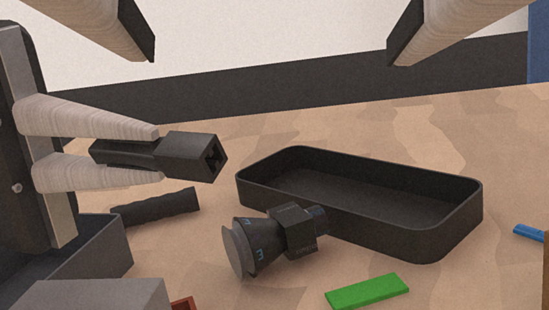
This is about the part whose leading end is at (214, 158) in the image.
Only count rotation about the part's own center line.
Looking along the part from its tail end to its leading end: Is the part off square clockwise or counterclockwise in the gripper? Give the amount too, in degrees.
22° clockwise

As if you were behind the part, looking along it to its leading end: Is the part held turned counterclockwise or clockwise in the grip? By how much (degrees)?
22° clockwise

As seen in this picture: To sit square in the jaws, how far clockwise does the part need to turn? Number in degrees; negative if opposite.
+22

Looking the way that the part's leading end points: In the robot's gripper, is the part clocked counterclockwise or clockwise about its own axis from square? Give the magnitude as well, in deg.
22° clockwise
